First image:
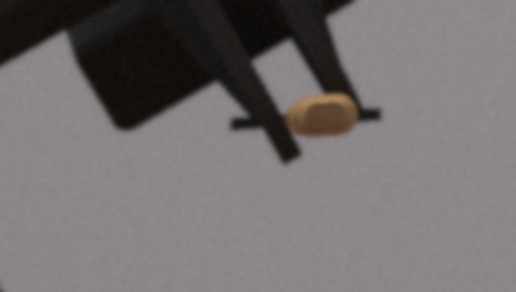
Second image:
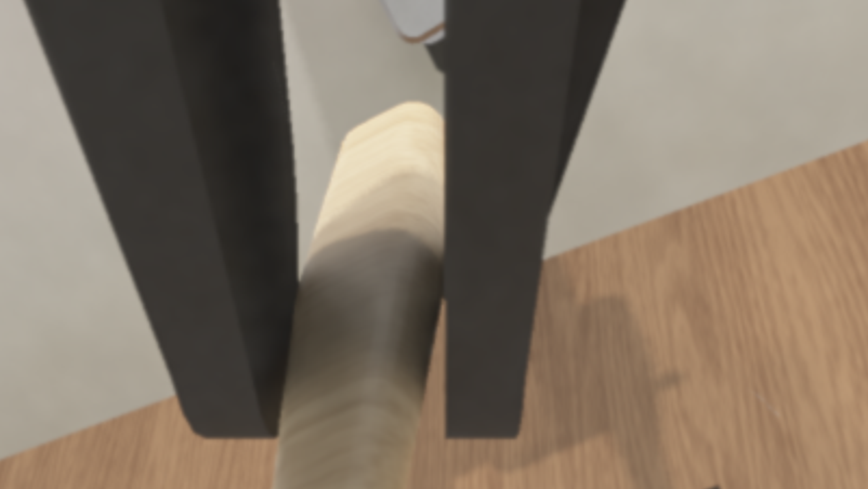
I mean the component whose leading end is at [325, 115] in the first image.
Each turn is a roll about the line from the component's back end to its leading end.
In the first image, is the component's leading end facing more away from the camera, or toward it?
toward
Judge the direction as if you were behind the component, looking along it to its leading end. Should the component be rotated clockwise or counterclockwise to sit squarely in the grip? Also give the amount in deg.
26.2° clockwise
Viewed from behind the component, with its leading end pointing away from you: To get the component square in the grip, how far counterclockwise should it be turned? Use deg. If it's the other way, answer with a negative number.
-26.2
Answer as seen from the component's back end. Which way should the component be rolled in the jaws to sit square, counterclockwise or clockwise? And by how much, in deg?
26.2° clockwise
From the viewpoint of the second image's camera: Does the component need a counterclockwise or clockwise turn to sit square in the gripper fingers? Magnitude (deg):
26.2° clockwise
